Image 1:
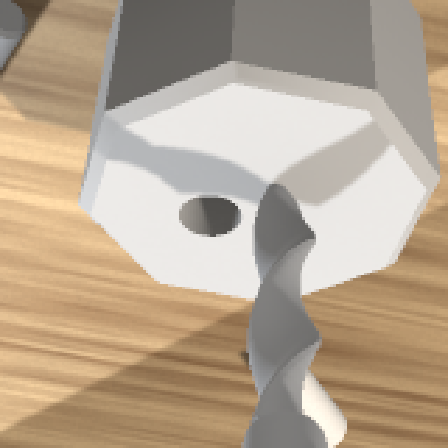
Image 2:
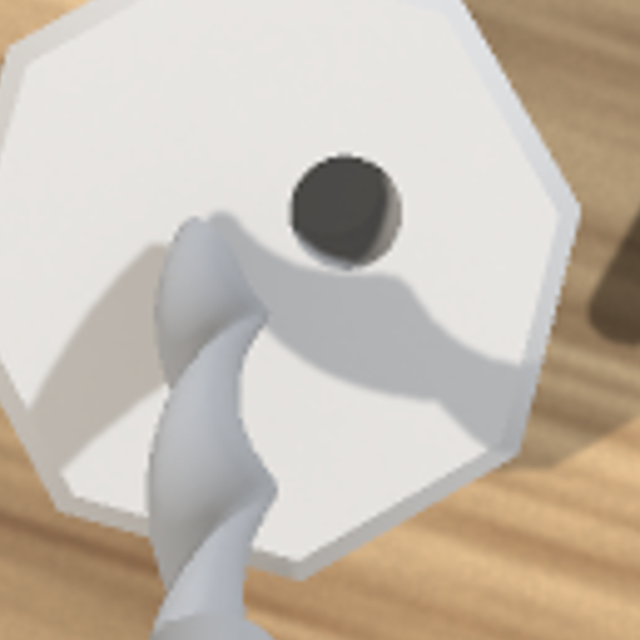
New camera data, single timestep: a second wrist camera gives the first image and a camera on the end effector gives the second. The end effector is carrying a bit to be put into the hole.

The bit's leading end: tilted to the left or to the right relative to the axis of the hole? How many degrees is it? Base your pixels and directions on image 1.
1° right

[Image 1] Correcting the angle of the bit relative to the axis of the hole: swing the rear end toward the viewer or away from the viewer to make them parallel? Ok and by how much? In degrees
21° away

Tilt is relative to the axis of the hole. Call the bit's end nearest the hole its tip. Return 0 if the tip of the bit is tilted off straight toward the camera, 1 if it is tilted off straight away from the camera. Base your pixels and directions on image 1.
1

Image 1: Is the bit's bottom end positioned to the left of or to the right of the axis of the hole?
right

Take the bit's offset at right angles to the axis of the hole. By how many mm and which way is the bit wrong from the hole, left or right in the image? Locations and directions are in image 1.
8.7 mm right

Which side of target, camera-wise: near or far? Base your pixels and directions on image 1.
Near.

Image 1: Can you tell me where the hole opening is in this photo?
(210, 216)

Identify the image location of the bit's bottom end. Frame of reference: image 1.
(284, 208)

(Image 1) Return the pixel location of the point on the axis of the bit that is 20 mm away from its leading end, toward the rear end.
(284, 311)

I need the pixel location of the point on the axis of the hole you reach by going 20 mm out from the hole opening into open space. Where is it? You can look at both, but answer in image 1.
(199, 369)

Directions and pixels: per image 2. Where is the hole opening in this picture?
(345, 212)

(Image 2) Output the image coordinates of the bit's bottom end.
(212, 262)

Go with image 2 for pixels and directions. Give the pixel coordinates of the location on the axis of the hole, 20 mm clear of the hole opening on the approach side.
(369, 255)

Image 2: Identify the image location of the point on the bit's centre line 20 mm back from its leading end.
(212, 441)

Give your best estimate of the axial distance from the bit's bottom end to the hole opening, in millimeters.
1.3

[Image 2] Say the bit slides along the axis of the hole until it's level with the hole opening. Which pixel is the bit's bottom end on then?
(212, 259)

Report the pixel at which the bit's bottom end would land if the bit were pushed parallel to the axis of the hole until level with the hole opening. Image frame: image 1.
(284, 199)
